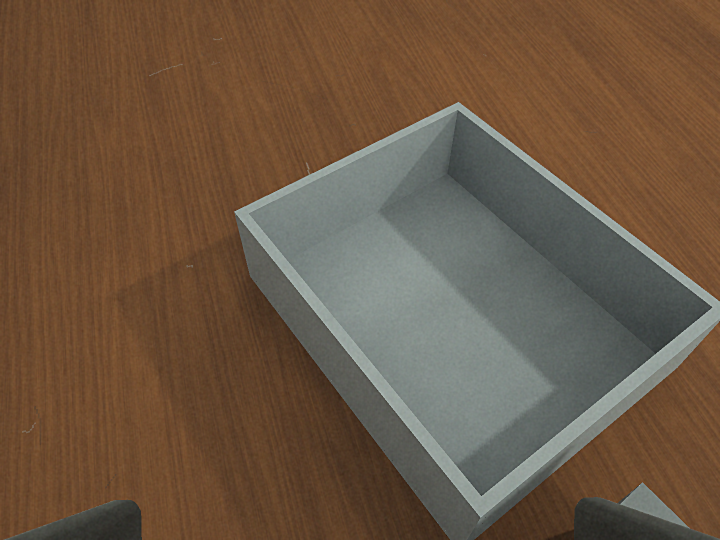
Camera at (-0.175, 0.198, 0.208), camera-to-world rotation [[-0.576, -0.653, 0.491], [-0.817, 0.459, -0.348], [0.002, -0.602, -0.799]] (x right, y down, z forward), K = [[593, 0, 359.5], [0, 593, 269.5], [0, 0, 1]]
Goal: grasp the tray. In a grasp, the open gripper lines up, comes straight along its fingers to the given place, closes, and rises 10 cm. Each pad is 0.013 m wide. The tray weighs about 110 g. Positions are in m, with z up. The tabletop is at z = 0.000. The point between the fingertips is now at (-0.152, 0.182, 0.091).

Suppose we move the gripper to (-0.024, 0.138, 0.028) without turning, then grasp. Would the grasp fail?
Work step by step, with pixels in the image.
Open fingertips: (165, 225) and (363, 225)
Their height above the table: 0.028 m
Way in: clear.
The fingers overlap it by 0.023 m from their tips.
Width at the pads: 0.019 m
Once gripped, the pads press on it about 25° from head-on.
Weight: about 110 g
Center of mass: (456, 300)
The pads can hold that.
Answer: No.
